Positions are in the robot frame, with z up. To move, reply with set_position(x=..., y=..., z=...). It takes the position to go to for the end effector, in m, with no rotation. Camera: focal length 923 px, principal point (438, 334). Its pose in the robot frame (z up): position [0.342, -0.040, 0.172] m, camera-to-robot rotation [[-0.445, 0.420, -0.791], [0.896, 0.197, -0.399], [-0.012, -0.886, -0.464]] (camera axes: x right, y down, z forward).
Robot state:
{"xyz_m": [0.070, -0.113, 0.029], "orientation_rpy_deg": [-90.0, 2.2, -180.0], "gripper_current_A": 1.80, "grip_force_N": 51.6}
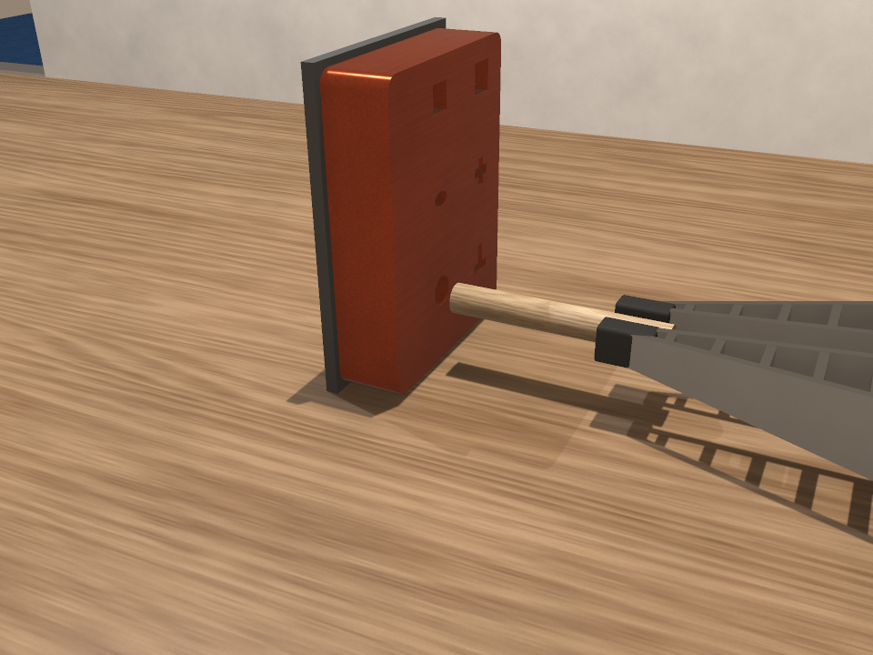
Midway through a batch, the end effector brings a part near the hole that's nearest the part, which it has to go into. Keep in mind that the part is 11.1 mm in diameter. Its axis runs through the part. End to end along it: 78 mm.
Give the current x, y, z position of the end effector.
[0.070, -0.113, 0.029]
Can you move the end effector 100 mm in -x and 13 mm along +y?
set_position(x=-0.030, y=-0.100, z=0.029)
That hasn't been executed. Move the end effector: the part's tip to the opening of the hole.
set_position(x=0.069, y=-0.119, z=0.030)
